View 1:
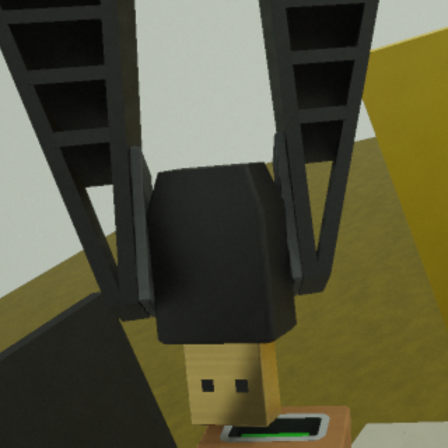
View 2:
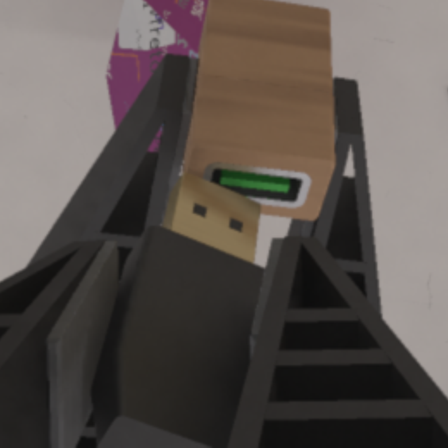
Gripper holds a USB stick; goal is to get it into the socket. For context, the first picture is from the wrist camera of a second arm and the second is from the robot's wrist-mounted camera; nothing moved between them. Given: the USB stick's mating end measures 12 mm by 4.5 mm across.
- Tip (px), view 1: [236, 420]
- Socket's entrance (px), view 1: [275, 427]
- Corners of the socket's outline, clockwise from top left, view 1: [235, 419], [322, 417], [317, 436], [226, 438]
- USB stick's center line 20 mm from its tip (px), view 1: [222, 279]
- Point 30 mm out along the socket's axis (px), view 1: [265, 223]
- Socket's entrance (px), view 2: [255, 185]
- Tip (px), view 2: [216, 197]
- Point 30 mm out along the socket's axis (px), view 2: [243, 403]
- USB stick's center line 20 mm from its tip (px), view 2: [193, 321]
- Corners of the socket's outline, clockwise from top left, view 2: [213, 167], [303, 178], [296, 202], [207, 192]
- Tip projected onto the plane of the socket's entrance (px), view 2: [217, 186]
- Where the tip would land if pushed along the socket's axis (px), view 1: [237, 432]
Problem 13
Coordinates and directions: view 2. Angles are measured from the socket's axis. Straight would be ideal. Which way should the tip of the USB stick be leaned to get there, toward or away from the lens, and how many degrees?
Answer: Toward the lens, 7.5°
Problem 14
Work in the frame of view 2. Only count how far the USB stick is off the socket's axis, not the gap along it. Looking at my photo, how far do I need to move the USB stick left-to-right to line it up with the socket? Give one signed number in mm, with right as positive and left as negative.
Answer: +5.3 mm
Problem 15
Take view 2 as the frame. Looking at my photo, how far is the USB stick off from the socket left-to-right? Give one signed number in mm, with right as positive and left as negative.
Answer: -5.3 mm
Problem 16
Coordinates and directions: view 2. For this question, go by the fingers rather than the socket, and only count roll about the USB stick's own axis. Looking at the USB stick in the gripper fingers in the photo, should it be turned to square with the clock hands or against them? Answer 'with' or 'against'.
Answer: against
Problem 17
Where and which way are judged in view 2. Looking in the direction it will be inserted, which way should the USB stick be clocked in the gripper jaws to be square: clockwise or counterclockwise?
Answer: Counterclockwise
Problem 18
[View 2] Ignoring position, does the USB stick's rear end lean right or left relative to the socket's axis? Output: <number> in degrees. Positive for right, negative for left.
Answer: -3.4
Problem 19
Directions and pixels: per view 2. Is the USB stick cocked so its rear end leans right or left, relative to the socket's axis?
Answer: Left
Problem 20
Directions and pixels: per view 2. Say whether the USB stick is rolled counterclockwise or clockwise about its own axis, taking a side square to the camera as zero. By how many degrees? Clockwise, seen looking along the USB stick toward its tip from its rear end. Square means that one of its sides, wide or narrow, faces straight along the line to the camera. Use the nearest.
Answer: 17.6 degrees clockwise
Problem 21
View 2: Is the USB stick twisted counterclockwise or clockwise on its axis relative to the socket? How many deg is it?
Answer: 15.5 degrees clockwise
